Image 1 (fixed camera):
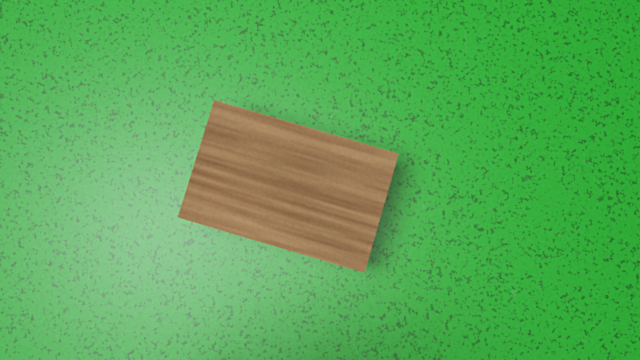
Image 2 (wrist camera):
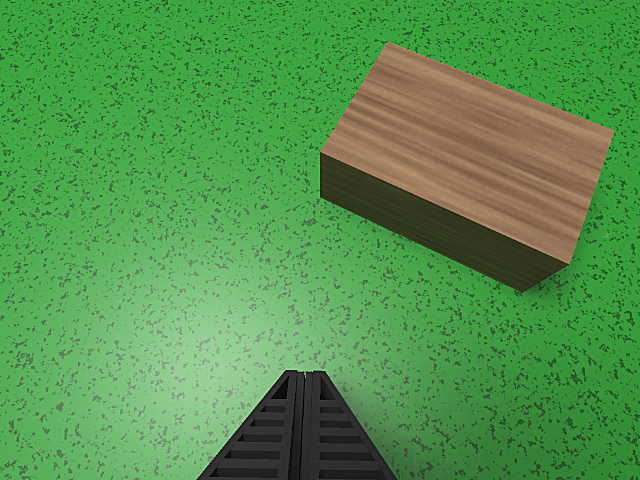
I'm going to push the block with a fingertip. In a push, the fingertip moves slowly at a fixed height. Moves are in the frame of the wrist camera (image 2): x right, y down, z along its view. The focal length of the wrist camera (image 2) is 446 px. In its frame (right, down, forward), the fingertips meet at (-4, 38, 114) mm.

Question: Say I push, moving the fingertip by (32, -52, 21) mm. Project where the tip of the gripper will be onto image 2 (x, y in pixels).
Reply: (414, 192)

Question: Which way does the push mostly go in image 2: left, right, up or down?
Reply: up

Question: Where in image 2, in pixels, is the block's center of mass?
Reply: (454, 166)

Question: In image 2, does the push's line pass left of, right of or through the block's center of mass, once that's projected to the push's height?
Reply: Left of it

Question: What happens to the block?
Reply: It slides, and turns clockwise by about 10° (seen from above).
